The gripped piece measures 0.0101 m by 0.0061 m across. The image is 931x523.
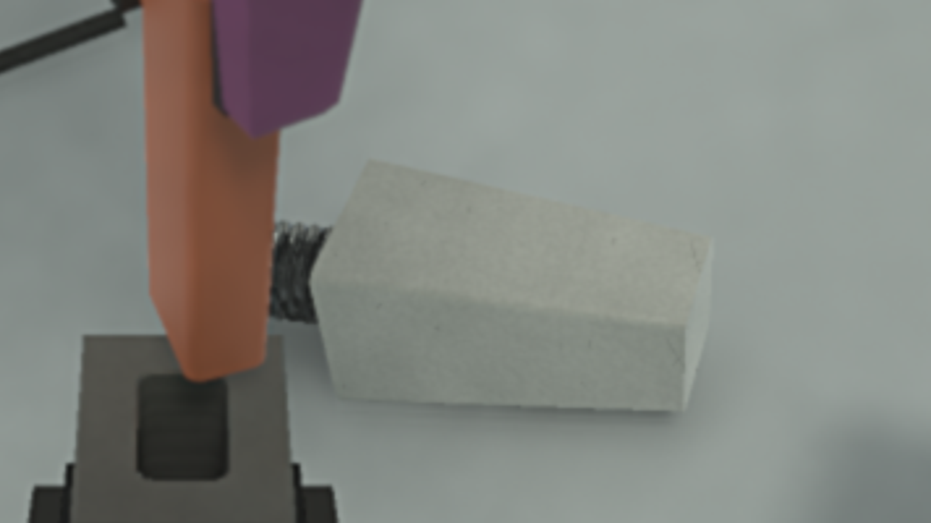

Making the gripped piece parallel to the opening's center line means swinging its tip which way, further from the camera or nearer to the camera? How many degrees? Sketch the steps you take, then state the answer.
If it were straight, the gripped piece would be seen about 47° from end-on
It's seen about 41° from end-on
Its back end leans 47 - 41 = 6° nearer to the camera, so its tip points further from the camera
Answer: nearer, 6 degrees
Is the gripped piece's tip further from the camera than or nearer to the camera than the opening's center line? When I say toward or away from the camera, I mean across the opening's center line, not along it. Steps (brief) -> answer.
Tip at (206, 323), opening at (183, 423)
Gap along the axis ≈ 5.2 mm
Pushed straight in, it lands at (205, 373)
Its miss has a component of 49.9 px further from the camera
Scale that way ≈ 9.71 px/mm
Offset = 49.9 / 9.71 = 5.1 mm
Answer: further
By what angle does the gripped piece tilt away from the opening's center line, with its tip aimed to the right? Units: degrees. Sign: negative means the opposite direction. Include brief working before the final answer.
Tip at (206, 323)
20 mm back along its center line: (210, 109)
If it were straight, that would be at (209, 89)
The difference has a component of 0.9 px to the right
At about 16.04 px/mm, that's 0.9 / 16.04 = 0.1 mm
Its back end leans asin(0.1 / 20) = 0° that way
Answer: 0
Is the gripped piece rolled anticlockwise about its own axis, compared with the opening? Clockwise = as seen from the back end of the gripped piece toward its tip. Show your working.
Across its tip, its midline runs from (166, 333) to (245, 313)
Matched to the opening, that would run from (164, 323) to (247, 323)
So it's rolled about 19° anticlockwise
Answer: yes
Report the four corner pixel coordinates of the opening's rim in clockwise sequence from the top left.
(138, 371), (227, 371), (231, 478), (135, 478)
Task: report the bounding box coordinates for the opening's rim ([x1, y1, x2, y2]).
[135, 371, 231, 478]
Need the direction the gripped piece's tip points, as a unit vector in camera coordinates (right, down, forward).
[0.00, 0.62, 0.79]
